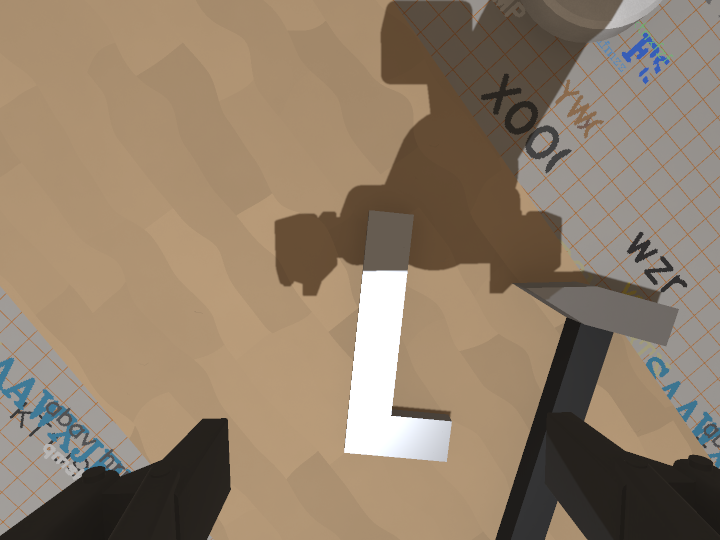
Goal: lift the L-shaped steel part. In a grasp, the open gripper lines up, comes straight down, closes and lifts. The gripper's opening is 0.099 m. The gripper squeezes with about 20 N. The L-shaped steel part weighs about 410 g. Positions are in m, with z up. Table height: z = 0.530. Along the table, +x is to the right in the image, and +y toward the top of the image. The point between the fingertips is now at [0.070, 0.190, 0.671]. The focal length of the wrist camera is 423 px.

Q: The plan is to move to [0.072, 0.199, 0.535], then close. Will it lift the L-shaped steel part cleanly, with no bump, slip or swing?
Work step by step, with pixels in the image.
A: Open fingertips: [294, 327] and [451, 325]
Their height above the table: 0.005 m
Way in: clear.
The fingers overlap it by 0.005 m from their tips.
Width at the pads: 0.028 m
Once gripped, the pads press on it head-on.
Weight: about 410 g
Center of mass: [385, 355], 0.019 m horizontally from the middle of where it's gripped
The pads can hold that.
Answer: Yes.
